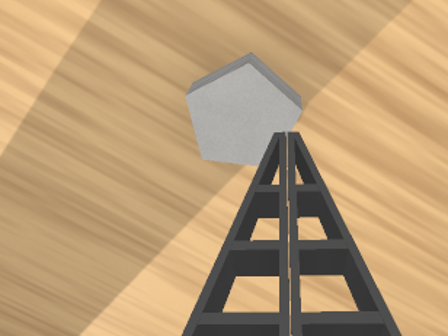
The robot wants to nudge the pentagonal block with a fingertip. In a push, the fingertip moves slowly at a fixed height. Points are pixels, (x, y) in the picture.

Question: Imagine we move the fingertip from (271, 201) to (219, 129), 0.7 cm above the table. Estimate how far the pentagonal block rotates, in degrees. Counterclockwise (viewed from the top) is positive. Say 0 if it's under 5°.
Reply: -23
